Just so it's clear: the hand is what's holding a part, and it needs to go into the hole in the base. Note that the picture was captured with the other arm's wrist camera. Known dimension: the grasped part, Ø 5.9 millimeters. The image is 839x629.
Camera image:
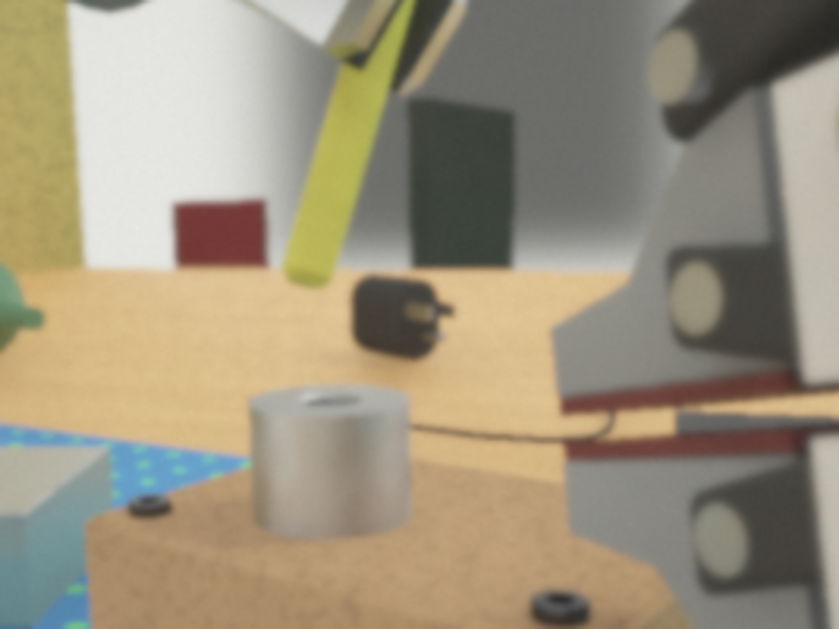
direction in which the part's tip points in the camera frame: [-0.28, 0.95, -0.10]
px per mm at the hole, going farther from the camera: 1.8
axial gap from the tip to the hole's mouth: 12.9 mm
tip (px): x=303, y=284

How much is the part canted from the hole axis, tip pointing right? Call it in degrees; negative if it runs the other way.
-18

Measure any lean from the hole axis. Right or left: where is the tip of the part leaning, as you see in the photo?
left
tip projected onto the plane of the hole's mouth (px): x=306, y=398
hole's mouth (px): x=328, y=399

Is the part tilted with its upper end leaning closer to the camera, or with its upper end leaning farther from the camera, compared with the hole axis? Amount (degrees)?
farther, 17 deg

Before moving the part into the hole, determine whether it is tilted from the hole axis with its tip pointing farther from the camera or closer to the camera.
closer
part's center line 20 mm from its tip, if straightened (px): x=297, y=99
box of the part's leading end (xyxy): [286, 278, 319, 290]

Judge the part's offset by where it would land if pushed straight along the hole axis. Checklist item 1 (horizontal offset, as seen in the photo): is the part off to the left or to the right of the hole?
Left

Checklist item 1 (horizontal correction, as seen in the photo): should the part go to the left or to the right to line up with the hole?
Right
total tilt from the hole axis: 24 deg
